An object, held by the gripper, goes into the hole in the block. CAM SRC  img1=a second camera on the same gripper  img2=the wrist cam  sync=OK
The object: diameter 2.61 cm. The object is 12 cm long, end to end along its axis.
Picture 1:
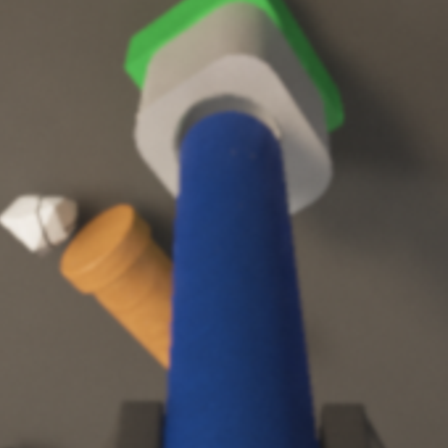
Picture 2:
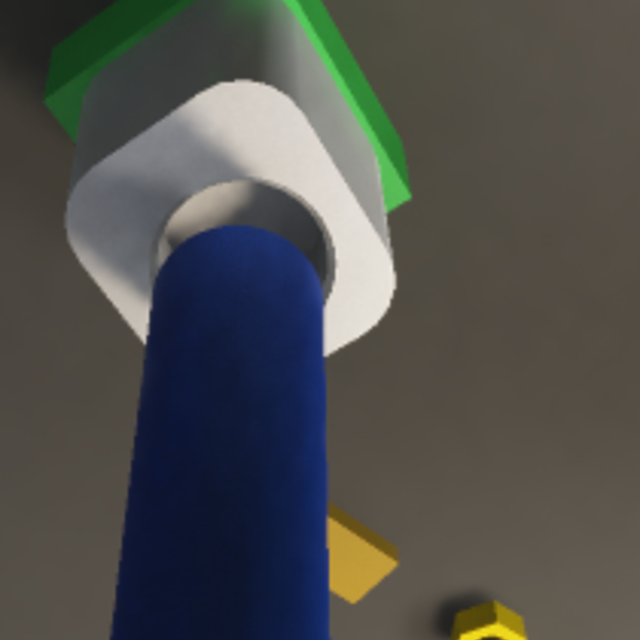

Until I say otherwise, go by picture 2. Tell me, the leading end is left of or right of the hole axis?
left

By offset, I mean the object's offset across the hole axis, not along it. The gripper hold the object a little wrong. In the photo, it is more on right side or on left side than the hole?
Left side

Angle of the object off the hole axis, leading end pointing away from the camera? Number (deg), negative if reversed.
-1

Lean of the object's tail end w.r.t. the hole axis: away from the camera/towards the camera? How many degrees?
away, 1°

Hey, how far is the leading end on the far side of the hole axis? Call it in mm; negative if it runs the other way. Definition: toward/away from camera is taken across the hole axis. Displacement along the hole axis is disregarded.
1.0

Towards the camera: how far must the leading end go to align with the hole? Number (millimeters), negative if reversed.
1.0

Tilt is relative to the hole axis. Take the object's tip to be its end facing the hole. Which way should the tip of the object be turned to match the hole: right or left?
Left

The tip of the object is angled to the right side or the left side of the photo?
It is angled to the right side.
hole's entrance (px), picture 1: [228, 147]
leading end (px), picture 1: [231, 161]
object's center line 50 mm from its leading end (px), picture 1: [235, 273]
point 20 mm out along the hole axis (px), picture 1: [227, 186]
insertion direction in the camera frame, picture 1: [-0.01, -0.70, 0.71]
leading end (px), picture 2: [237, 307]
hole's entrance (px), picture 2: [242, 269]
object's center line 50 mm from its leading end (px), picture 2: [226, 517]
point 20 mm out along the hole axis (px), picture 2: [243, 339]
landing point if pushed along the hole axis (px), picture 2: [237, 275]
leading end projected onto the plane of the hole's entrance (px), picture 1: [232, 143]
